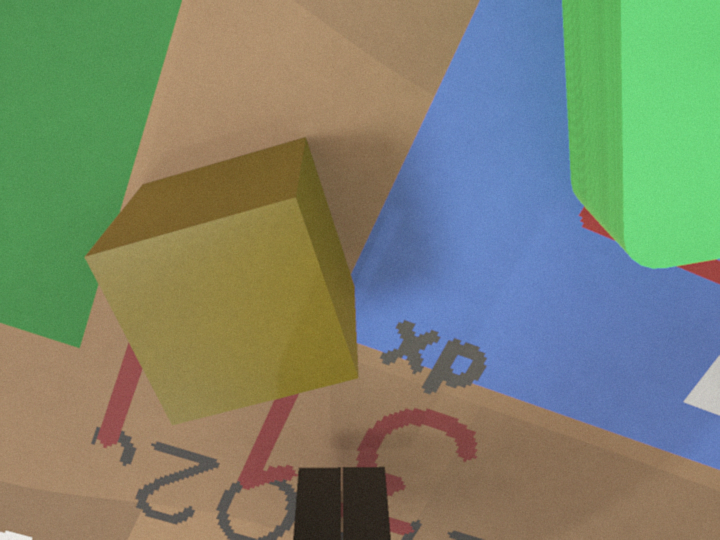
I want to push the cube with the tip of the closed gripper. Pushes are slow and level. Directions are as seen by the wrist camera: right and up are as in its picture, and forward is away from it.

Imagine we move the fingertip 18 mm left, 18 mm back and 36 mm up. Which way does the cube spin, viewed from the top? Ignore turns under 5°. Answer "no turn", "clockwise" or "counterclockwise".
clockwise
